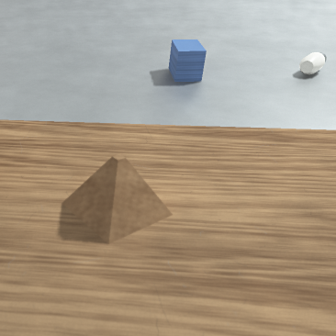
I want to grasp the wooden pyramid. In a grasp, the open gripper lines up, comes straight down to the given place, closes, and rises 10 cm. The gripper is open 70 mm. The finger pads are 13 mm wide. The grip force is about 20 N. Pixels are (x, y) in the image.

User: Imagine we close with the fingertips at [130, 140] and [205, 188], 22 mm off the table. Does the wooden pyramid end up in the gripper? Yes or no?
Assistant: No
